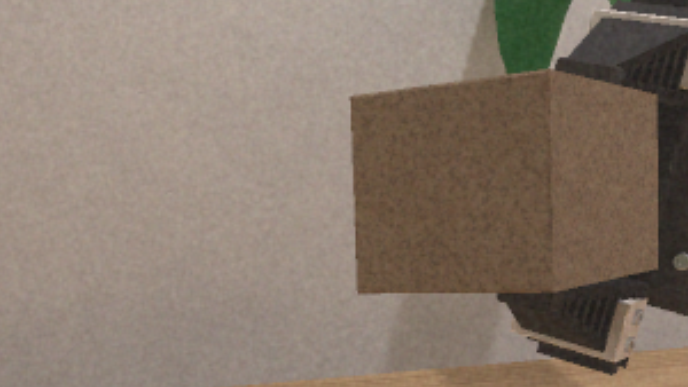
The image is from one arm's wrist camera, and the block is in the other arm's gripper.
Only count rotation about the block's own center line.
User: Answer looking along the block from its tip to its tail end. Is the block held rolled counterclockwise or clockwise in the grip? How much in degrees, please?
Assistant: 16° counterclockwise
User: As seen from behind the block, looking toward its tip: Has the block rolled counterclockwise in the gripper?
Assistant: no
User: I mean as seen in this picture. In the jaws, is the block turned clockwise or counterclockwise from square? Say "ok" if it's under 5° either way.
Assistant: counterclockwise
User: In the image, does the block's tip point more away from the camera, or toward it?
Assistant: toward
